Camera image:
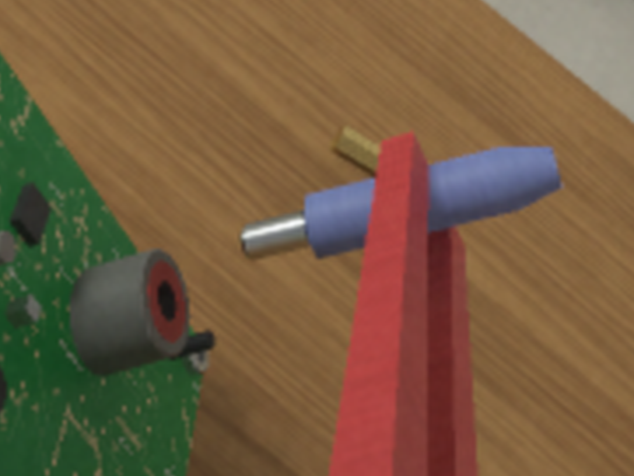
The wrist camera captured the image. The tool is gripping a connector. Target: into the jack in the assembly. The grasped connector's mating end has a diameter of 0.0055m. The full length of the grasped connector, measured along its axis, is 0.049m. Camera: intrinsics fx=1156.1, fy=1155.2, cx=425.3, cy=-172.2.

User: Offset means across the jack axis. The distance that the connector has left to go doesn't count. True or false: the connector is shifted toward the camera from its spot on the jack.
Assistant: True

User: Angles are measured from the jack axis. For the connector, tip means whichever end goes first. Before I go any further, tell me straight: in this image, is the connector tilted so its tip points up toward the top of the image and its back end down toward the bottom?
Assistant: Yes

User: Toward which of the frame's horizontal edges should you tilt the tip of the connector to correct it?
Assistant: Toward the bottom edge

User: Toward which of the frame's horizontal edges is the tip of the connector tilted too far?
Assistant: Toward the top edge

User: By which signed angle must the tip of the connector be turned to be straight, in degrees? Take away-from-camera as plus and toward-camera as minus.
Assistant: +5°

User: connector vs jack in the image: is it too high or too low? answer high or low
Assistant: high

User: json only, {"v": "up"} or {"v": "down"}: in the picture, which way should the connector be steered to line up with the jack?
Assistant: {"v": "down"}

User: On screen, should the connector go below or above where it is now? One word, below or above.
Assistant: below
